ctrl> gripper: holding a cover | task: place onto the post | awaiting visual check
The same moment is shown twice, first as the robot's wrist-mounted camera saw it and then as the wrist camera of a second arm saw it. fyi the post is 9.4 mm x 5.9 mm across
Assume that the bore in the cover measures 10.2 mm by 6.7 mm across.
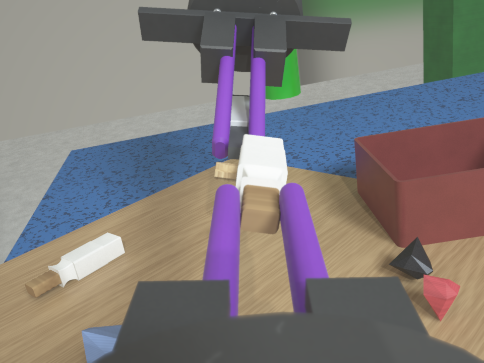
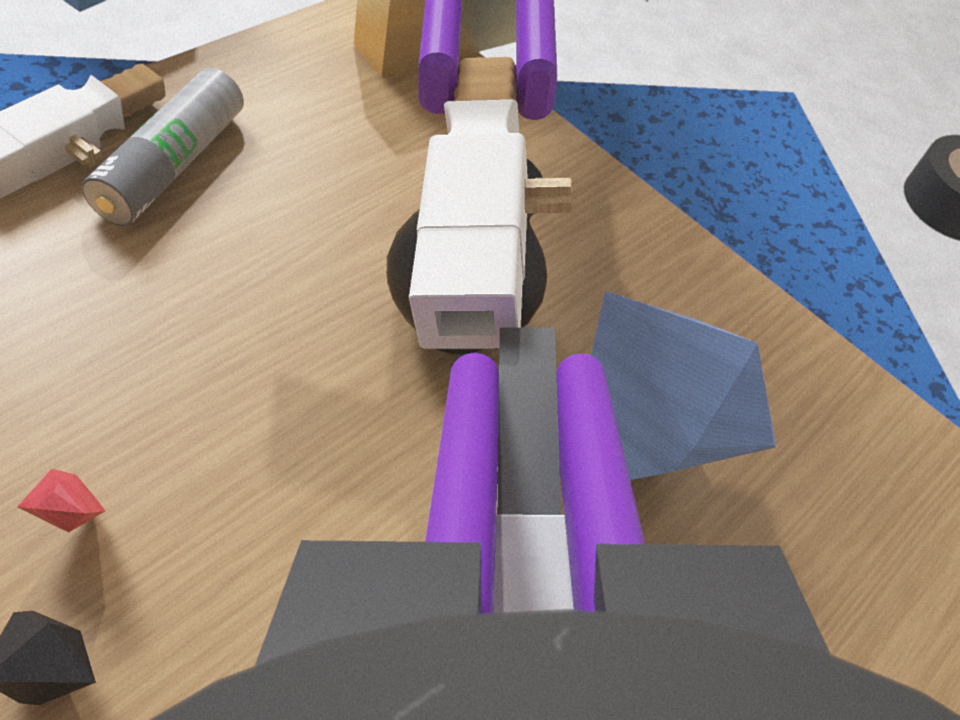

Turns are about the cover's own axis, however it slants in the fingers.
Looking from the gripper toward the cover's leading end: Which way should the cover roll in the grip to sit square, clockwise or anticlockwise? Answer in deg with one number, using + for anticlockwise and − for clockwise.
8
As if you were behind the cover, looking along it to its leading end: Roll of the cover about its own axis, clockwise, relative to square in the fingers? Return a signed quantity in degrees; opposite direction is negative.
8
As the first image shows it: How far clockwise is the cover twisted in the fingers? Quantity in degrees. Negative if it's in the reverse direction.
8
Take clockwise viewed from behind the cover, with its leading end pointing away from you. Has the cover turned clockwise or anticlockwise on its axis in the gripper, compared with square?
clockwise
